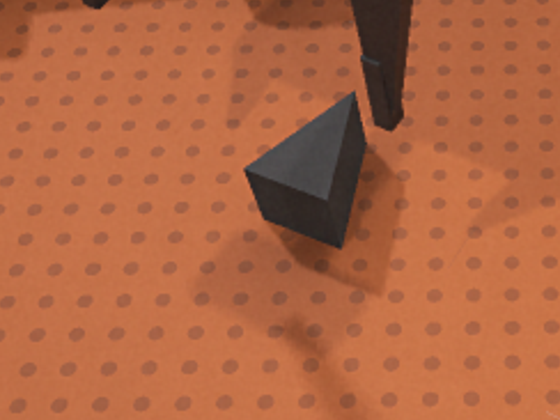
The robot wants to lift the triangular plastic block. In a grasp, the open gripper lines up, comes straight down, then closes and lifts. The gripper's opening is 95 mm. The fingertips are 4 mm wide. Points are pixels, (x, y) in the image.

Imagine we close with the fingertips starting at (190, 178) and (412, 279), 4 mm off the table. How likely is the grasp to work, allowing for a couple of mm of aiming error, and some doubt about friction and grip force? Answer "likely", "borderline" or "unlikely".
borderline
